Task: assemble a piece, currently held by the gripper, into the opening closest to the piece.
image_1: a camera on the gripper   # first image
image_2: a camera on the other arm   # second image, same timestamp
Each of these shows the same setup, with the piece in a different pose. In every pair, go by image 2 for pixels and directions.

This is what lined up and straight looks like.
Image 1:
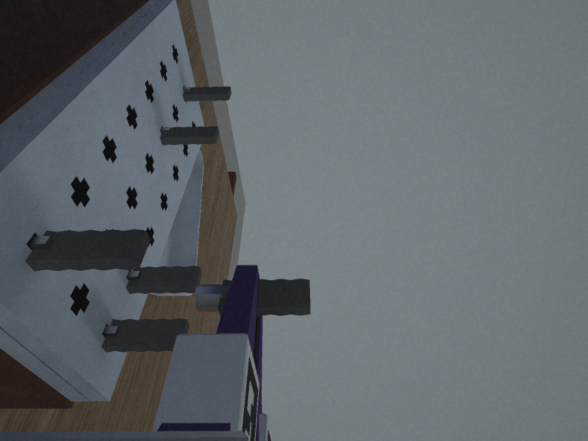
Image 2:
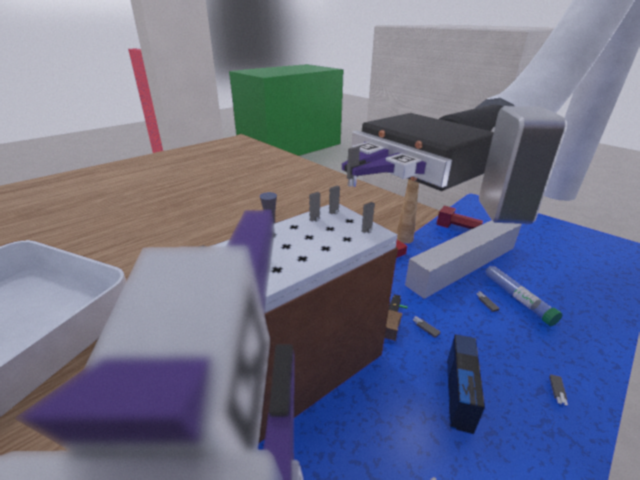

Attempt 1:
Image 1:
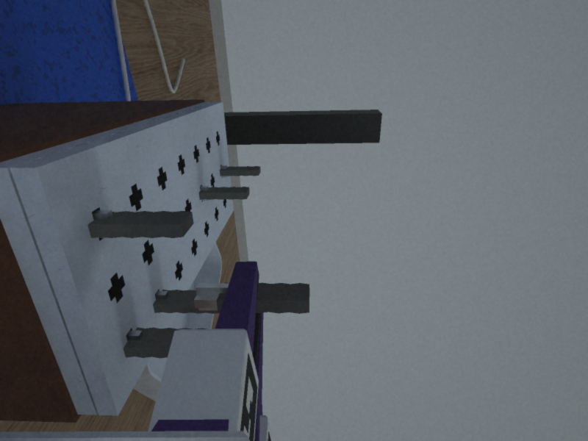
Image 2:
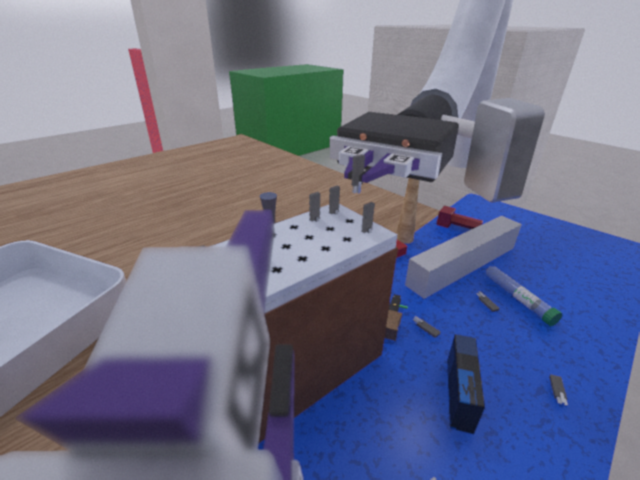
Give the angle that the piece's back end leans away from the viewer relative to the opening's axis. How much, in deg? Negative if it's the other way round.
0
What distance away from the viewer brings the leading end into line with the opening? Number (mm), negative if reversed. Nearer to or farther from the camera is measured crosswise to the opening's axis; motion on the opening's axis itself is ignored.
-2.6
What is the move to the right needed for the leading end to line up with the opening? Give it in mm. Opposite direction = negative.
-3.5
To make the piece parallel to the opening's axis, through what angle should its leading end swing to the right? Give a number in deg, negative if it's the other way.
0
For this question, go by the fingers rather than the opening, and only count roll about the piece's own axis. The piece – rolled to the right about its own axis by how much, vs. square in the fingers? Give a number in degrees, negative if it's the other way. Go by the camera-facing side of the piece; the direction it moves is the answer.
-25
